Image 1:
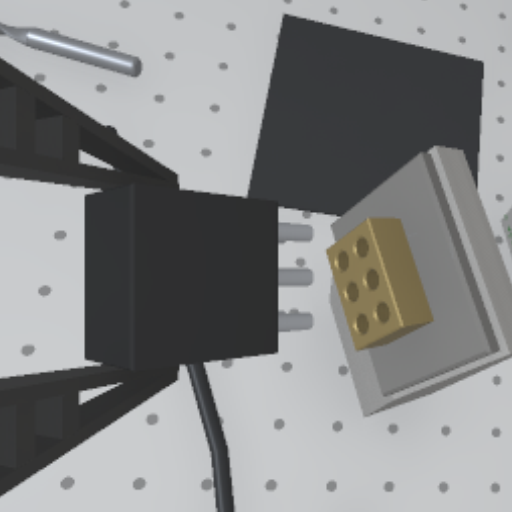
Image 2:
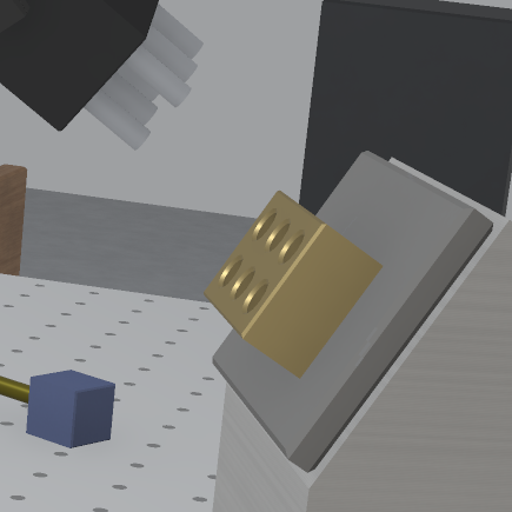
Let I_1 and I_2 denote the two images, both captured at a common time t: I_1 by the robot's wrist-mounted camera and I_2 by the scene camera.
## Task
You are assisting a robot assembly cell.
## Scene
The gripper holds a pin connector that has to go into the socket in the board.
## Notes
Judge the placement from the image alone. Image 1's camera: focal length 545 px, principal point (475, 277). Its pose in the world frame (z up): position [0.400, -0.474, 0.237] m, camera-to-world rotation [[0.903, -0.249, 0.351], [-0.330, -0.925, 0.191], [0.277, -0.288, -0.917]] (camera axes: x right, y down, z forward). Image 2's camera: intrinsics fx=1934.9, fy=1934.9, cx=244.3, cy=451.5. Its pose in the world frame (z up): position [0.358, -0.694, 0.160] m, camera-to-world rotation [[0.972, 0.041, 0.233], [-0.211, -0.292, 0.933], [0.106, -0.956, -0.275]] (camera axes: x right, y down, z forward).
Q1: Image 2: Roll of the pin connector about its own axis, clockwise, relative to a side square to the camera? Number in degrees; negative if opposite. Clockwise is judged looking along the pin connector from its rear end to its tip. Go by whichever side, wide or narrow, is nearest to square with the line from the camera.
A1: 21.0
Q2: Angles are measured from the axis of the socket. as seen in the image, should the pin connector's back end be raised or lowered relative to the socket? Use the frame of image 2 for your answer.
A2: it should be lowered.
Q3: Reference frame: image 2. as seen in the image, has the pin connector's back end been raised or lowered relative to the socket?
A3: it's been raised.
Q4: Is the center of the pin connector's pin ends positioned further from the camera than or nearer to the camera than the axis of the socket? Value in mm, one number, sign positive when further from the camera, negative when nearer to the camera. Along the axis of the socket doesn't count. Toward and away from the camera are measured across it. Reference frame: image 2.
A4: -0.5
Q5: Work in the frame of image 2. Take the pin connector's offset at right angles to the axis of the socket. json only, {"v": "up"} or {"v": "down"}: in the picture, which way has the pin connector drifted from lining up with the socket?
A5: {"v": "up"}
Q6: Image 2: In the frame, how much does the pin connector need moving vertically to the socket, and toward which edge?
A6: 10.5 mm, toward the bottom edge
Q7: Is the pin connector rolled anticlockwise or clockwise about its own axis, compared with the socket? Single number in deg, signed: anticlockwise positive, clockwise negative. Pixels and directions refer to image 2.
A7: -22.2
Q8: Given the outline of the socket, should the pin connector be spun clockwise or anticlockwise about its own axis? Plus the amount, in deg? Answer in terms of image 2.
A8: 22.2 degrees anticlockwise
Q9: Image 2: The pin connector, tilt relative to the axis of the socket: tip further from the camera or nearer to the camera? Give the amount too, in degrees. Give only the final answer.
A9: 2.5 degrees nearer
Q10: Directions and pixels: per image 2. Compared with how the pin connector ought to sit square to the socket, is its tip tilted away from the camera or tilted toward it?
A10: Toward it
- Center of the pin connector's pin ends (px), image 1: (295, 277)
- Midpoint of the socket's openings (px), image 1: (360, 286)
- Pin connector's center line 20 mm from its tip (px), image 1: (186, 277)
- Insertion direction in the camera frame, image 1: [0.63, -0.07, 0.77]
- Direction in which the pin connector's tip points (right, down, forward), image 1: [0.60, 0.00, 0.80]
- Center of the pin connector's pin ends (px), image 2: (169, 95)
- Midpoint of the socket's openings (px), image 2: (259, 259)
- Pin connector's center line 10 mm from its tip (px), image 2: (110, 45)
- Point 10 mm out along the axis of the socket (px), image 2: (201, 217)
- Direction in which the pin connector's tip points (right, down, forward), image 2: [0.75, 0.59, 0.31]
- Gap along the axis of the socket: 23.2 mm
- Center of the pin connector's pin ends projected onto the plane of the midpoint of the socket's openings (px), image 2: (306, 197)
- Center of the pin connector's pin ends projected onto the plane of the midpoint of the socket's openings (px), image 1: (388, 270)
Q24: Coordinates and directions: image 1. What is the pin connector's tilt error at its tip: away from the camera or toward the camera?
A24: The tip is off by 2.9° away from the camera.
